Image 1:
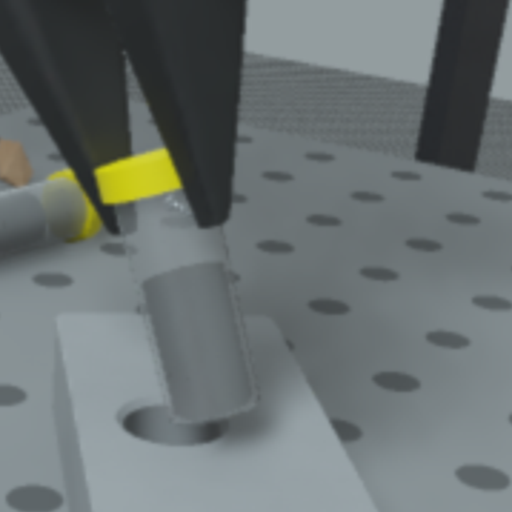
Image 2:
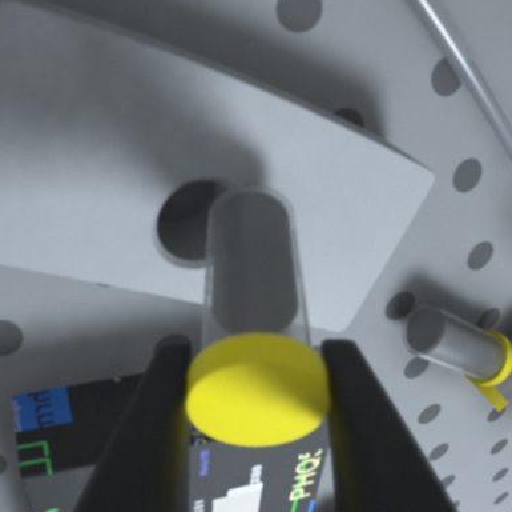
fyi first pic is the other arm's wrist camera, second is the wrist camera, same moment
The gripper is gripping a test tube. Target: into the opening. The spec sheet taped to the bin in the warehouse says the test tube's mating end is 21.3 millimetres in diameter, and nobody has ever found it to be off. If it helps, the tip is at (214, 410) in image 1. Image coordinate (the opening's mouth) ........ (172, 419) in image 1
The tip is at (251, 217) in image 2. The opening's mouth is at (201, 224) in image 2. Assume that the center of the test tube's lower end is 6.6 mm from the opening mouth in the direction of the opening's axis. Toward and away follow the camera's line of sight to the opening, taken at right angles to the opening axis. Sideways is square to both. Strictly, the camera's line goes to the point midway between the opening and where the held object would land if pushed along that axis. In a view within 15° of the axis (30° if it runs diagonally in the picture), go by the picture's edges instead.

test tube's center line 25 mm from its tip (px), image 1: (189, 301)
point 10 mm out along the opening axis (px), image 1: (176, 380)
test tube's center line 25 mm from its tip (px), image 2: (254, 286)
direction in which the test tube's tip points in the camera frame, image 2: [-0.03, -0.76, 0.65]
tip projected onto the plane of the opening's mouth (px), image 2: (242, 206)
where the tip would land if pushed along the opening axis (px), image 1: (211, 436)
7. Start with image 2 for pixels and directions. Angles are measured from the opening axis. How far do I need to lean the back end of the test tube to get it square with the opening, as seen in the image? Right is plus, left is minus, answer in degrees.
21°
